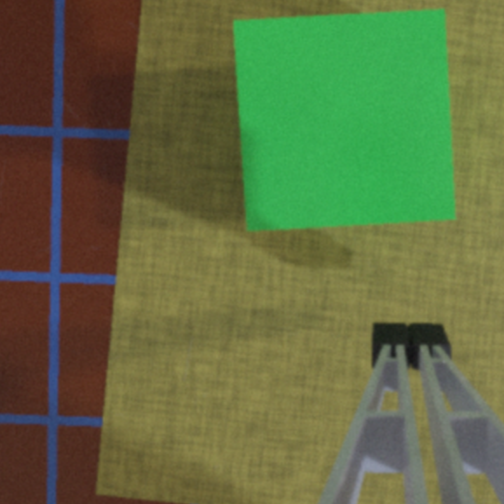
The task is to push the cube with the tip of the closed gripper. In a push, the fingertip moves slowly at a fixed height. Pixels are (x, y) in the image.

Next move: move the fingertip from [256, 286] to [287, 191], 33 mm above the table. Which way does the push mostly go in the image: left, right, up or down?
up

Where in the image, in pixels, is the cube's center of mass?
[351, 127]

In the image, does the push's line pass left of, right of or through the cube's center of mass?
Left of it

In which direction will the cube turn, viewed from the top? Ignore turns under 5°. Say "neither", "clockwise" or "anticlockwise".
clockwise
